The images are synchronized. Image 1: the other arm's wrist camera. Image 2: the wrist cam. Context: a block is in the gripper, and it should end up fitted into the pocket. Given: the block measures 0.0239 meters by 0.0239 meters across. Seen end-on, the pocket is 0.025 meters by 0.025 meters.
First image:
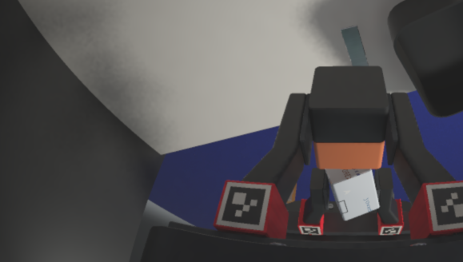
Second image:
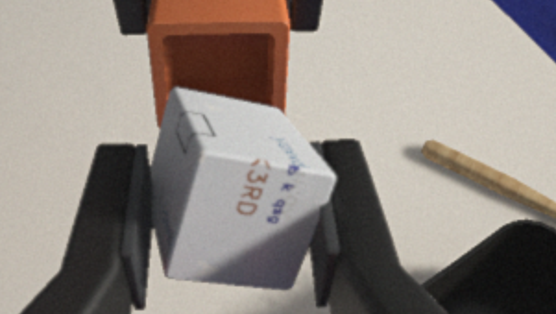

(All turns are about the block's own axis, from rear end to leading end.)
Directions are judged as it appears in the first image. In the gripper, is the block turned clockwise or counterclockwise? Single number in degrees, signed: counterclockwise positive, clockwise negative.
+17
